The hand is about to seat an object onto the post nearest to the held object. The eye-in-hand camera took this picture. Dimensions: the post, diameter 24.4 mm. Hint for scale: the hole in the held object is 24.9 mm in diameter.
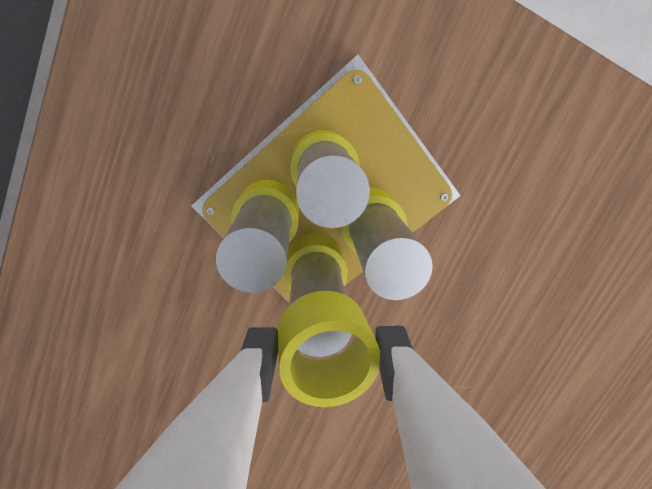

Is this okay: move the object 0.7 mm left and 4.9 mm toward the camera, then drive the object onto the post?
No. That move goes the wrong way. Tilt the object's tail end 5 deg left, pivoting on its leading end. Shift the object 0.7 mm left and 4.9 mm away from the camera. Then slide it straight on.

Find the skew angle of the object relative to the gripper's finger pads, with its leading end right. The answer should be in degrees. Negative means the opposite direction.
-8
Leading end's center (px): (322, 330)
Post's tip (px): (320, 329)
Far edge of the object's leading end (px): (324, 366)
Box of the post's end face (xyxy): [288, 301, 352, 356]
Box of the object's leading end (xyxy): [277, 290, 365, 367]
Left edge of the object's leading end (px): (277, 336)
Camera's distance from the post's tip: 14.9 cm
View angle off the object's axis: 33 deg
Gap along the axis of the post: 8.2 mm
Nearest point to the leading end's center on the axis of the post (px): (321, 342)
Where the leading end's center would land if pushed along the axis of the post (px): (321, 318)
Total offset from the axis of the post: 4.9 mm
